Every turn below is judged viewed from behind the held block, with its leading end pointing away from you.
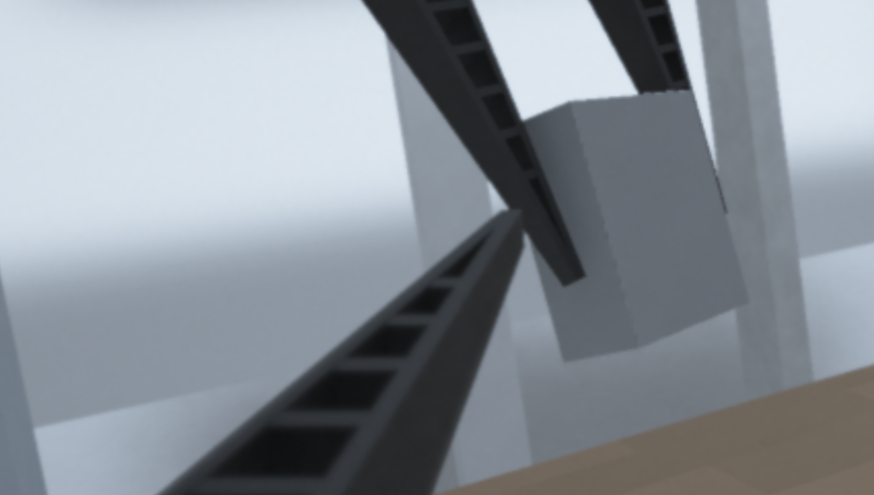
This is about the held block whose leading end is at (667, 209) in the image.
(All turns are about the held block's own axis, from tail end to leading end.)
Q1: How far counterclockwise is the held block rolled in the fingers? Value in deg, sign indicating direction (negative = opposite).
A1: 6.1
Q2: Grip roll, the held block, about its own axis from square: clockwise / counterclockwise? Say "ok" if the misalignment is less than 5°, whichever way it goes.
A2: counterclockwise
